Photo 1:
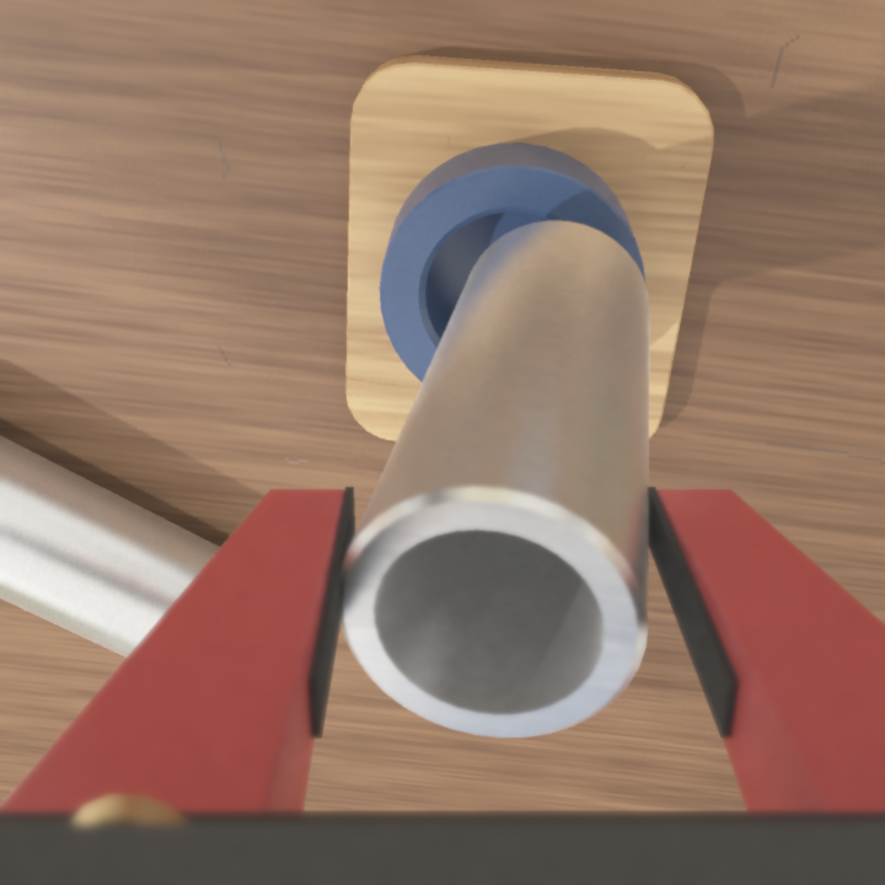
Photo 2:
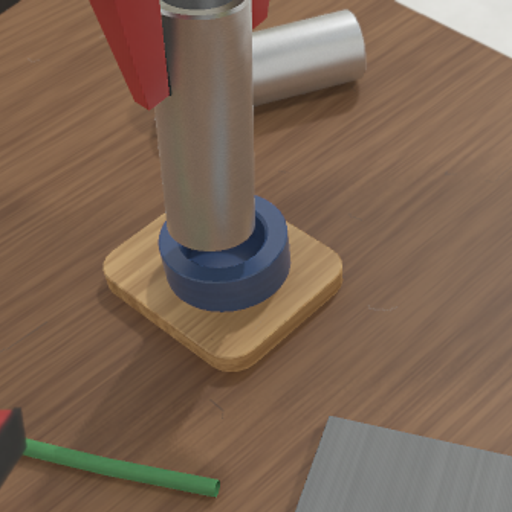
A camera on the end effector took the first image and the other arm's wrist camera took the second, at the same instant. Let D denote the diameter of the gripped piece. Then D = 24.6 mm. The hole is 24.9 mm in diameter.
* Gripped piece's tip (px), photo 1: [555, 311]
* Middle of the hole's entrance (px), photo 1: [511, 298]
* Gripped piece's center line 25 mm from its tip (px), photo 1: [537, 393]
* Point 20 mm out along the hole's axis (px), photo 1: [514, 357]
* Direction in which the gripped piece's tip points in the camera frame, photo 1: [0.17, -0.48, 0.86]
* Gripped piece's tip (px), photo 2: [211, 222]
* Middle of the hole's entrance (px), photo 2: [222, 234]
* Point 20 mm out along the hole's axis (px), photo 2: [213, 182]
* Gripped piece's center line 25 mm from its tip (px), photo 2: [206, 146]
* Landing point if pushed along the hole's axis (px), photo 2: [216, 249]
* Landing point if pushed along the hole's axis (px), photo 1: [551, 282]
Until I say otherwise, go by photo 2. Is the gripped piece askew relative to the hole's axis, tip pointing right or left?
Left
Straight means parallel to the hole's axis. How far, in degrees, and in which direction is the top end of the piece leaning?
6° to the right
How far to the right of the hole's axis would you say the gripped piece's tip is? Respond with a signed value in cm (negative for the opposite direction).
-0.26
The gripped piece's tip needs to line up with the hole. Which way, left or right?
Right
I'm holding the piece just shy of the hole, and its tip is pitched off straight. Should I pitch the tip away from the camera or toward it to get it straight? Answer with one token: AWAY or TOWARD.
AWAY
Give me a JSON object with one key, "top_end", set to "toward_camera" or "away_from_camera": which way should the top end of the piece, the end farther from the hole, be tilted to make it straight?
{"top_end": "toward_camera"}
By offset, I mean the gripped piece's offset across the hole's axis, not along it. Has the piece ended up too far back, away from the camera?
No
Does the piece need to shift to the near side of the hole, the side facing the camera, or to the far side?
far
